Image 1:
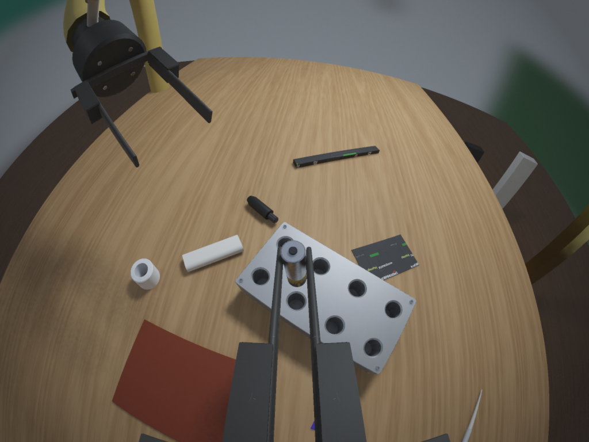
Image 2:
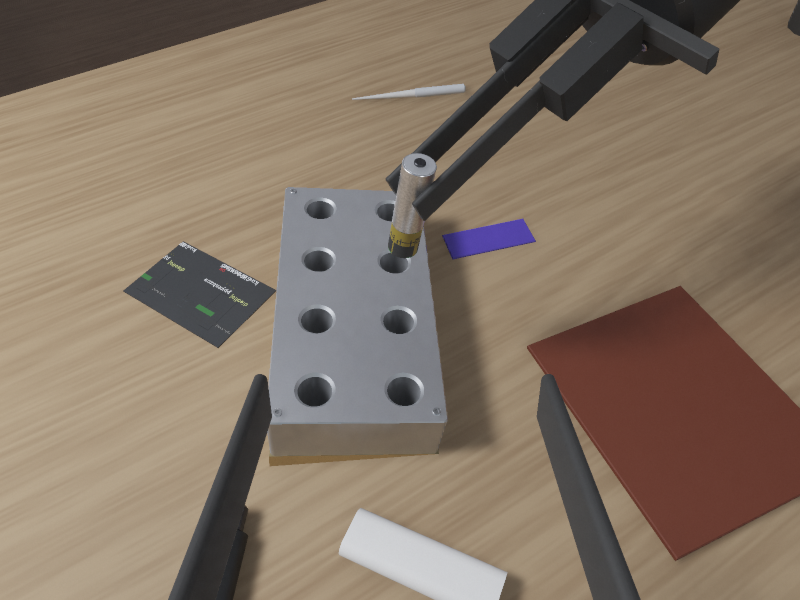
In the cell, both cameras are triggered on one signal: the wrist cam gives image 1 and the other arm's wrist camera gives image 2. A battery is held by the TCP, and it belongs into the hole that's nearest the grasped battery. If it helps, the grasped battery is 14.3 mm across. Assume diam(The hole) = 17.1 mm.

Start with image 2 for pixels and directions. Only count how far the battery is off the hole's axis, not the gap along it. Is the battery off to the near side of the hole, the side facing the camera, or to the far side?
near

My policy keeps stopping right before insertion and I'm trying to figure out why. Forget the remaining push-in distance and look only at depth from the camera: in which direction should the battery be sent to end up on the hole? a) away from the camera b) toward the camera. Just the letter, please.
a

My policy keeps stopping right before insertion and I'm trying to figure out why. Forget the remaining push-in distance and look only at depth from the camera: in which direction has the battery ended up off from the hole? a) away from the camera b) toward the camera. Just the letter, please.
b

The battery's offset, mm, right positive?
-3.6 mm

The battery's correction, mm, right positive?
3.6 mm

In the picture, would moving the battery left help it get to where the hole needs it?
No

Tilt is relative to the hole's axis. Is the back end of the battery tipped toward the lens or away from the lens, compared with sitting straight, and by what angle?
Toward the lens, 2°

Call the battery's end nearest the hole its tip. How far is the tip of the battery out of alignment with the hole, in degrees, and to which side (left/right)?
2 degrees, left

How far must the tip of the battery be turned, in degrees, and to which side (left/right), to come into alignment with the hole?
2 degrees, right
